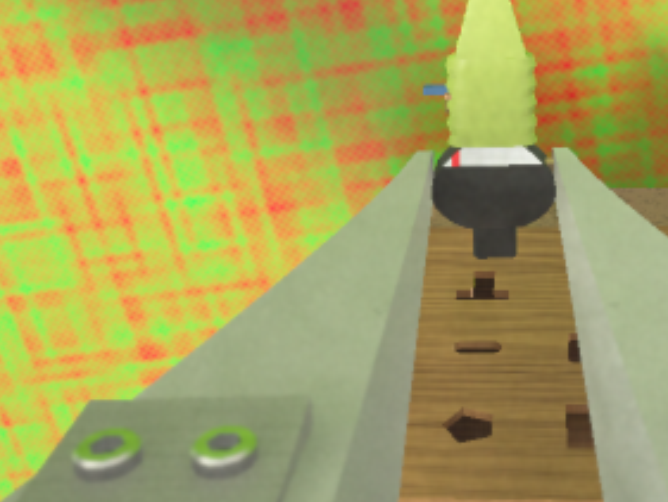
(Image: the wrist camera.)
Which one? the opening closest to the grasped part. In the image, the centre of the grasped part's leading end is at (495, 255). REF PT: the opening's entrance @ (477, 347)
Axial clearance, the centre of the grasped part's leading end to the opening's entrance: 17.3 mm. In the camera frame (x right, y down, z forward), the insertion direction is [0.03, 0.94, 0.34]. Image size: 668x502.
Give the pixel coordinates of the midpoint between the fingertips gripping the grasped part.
(493, 165)

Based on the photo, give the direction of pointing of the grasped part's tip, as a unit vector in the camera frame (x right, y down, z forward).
[0.02, 0.97, 0.22]

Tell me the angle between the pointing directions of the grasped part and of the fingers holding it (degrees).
90

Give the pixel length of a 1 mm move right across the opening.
5.3

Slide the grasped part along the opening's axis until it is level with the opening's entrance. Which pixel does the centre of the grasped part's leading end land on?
(497, 334)

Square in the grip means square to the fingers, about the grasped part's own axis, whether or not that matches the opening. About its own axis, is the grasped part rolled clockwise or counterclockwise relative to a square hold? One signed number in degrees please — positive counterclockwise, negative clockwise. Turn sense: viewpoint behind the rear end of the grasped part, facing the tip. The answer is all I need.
0

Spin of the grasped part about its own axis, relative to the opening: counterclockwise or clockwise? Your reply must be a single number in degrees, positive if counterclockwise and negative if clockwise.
3

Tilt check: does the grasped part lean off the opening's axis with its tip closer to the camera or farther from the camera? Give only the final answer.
Closer

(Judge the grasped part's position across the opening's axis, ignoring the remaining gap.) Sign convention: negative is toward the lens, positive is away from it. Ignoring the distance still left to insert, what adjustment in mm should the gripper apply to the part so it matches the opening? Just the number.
-3.7

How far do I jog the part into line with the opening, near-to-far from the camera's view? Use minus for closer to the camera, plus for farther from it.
-3.7 mm
